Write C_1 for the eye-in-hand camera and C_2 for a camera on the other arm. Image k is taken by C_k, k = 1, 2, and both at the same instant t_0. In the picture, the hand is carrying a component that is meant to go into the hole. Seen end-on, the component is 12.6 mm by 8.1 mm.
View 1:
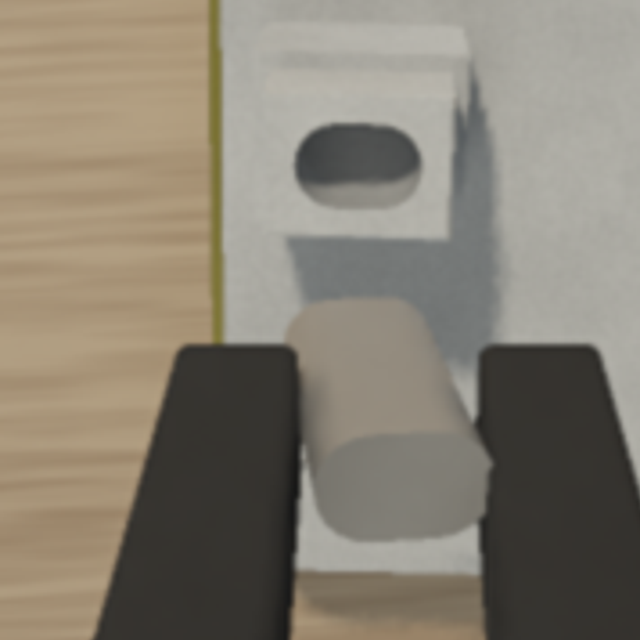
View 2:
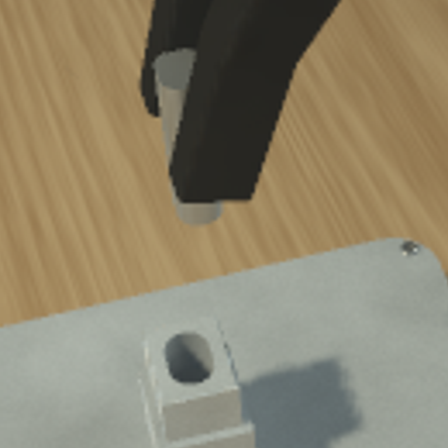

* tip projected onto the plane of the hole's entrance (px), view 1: (364, 214)
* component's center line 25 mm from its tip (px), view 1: (397, 466)

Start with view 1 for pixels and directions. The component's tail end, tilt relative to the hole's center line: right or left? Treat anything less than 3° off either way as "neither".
right

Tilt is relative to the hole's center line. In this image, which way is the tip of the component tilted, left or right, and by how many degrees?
Left, 8 degrees
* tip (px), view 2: (197, 204)

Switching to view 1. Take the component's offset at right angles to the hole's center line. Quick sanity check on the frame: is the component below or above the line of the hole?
Below
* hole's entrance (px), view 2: (189, 358)
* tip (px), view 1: (357, 343)
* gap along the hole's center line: 41.4 mm
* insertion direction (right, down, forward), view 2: [0.15, 0.57, 0.81]
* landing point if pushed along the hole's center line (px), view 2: (213, 349)
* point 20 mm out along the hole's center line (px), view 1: (354, 216)

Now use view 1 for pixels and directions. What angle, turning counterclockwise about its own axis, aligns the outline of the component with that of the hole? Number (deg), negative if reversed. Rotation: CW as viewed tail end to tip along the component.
-2
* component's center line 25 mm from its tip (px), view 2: (182, 86)

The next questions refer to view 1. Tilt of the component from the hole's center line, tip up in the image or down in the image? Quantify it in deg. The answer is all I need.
up, 1°
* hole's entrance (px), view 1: (358, 166)
